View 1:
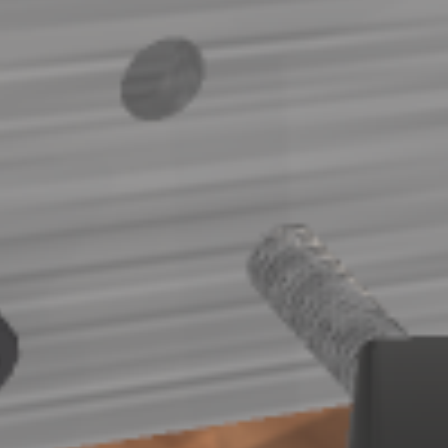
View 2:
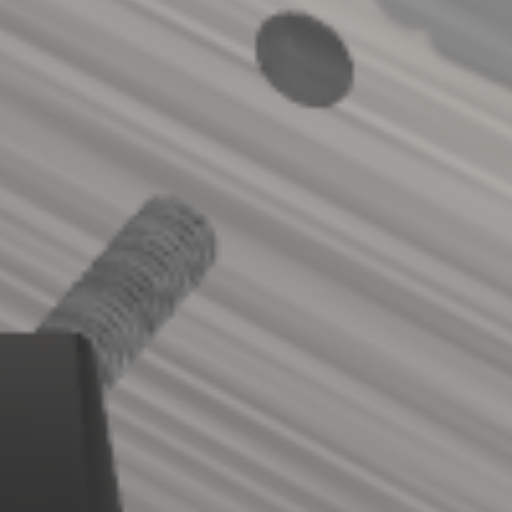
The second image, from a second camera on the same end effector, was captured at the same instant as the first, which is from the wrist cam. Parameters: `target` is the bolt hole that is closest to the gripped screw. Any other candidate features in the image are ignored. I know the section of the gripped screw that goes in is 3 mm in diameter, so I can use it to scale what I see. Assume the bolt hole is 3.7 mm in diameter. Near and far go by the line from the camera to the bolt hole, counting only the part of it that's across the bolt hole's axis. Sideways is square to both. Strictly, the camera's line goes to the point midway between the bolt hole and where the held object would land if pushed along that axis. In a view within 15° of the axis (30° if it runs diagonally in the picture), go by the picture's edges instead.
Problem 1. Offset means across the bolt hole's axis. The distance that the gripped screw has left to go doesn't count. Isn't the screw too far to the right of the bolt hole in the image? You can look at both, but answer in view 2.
Yes

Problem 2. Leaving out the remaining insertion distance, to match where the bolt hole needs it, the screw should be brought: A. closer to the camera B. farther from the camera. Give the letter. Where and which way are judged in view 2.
B

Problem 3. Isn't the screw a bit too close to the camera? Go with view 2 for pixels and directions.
Yes

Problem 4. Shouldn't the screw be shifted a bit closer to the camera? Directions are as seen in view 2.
No
